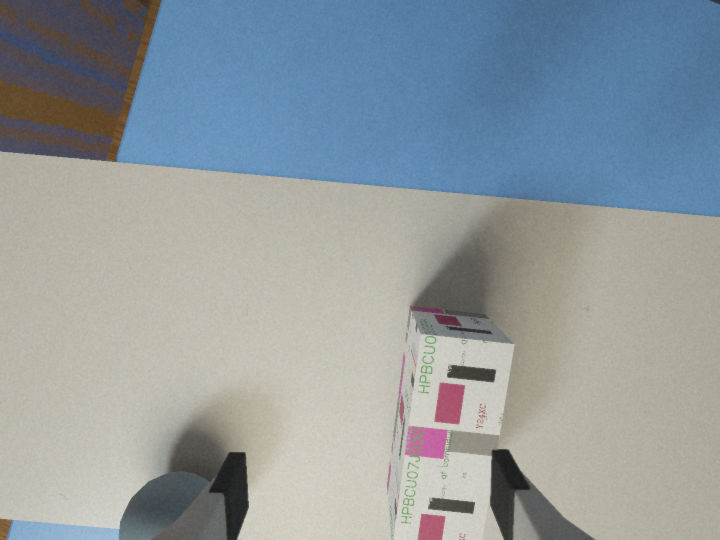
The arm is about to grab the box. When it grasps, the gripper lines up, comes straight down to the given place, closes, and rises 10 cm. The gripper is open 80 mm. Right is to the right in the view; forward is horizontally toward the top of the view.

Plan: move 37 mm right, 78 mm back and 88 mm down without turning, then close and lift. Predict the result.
A finger catches its edge, and pushes it aside.

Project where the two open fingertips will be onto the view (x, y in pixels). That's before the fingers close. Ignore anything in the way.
[361, 519] and [512, 518]

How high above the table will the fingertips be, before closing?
12 mm

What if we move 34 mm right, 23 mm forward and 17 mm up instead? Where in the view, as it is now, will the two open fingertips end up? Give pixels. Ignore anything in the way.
[348, 439] and [626, 436]
